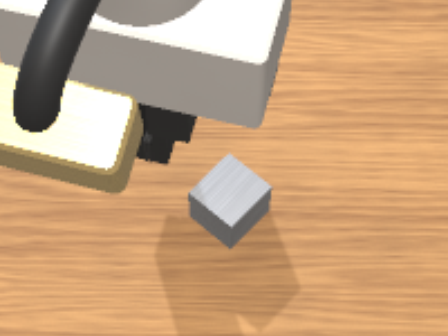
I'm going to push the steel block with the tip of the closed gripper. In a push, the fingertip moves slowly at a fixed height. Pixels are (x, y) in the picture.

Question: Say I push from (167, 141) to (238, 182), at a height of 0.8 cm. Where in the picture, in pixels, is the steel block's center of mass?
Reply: (229, 201)

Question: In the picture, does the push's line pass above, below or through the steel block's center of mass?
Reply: Above it

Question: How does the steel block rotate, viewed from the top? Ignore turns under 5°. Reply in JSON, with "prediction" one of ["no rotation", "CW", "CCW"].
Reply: {"prediction": "CW"}
